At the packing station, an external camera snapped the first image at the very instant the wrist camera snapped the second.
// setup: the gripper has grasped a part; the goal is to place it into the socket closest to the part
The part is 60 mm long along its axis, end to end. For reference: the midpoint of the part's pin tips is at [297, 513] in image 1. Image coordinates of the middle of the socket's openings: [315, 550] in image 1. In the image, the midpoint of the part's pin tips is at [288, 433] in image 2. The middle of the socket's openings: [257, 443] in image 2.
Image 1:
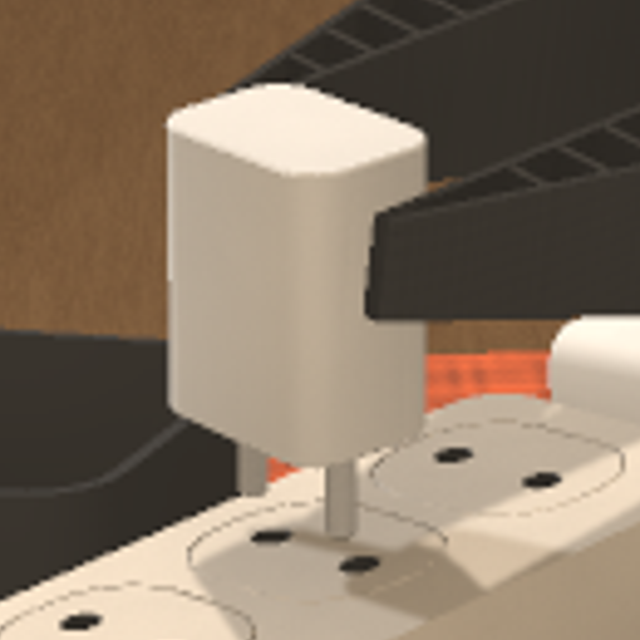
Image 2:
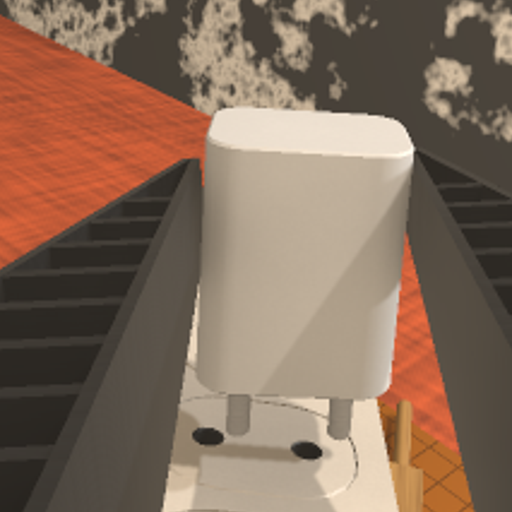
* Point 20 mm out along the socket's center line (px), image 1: [299, 422]
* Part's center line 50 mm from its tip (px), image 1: [295, 192]
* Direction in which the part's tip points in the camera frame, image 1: [0.03, 0.91, 0.41]
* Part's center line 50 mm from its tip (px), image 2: [306, 181]
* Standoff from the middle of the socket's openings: 0.40 cm
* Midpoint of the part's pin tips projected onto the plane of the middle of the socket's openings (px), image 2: [284, 452]
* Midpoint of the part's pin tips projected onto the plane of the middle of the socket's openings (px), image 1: [300, 538]

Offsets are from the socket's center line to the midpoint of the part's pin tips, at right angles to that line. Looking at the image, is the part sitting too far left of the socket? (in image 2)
No

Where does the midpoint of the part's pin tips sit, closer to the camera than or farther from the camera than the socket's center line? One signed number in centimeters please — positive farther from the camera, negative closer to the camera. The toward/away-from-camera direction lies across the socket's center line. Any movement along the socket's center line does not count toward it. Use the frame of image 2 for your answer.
-0.12

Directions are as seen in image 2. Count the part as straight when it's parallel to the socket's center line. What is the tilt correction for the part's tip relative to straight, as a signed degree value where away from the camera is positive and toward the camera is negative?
-3.8°

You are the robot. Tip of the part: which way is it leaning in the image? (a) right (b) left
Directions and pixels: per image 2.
a

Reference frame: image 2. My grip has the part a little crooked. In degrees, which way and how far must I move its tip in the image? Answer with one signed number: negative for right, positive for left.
6.2°

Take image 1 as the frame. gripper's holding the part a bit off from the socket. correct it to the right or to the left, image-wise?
to the right
